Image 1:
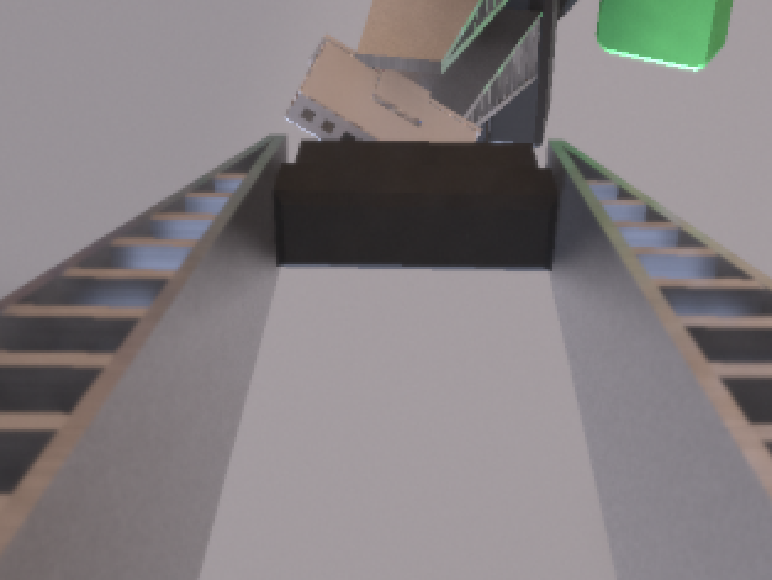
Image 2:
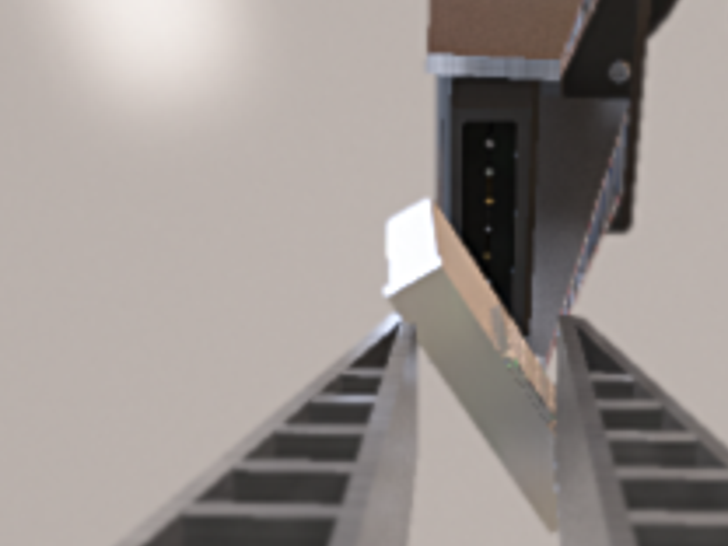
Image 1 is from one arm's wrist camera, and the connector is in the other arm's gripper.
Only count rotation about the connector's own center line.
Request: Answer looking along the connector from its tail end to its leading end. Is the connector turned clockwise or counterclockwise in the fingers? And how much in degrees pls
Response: 31 deg counterclockwise

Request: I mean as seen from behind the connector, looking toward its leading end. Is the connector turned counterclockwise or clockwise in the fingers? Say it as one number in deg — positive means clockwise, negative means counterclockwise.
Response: -31
